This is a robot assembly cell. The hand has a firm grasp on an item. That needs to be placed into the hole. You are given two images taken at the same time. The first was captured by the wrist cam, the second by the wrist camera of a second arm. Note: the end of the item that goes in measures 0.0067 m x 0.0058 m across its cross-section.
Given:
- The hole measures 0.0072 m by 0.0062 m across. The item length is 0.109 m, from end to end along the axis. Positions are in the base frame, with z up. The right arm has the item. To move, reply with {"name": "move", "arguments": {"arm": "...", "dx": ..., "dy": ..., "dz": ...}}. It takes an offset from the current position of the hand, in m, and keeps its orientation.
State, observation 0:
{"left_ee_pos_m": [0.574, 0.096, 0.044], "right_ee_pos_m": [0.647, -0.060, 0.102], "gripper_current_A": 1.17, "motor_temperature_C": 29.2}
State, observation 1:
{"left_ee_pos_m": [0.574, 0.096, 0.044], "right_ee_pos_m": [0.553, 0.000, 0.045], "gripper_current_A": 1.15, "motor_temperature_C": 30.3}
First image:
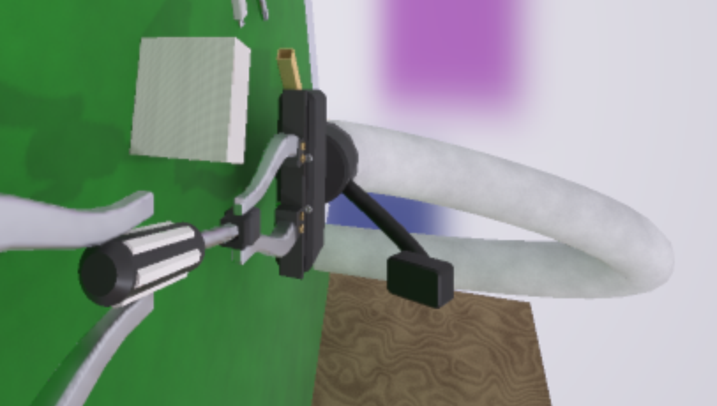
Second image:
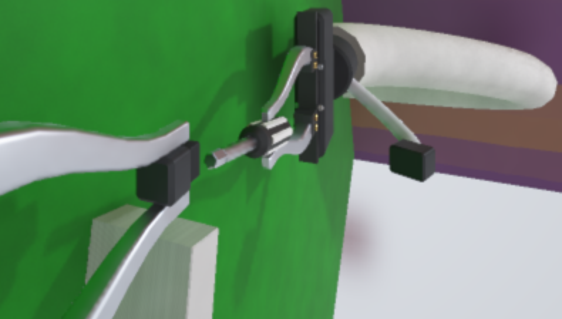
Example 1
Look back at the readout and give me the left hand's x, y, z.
[0.574, 0.096, 0.044]
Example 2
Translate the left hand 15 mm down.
{"name": "move", "arguments": {"arm": "left", "dx": 0.000, "dy": 0.000, "dz": -0.015}}
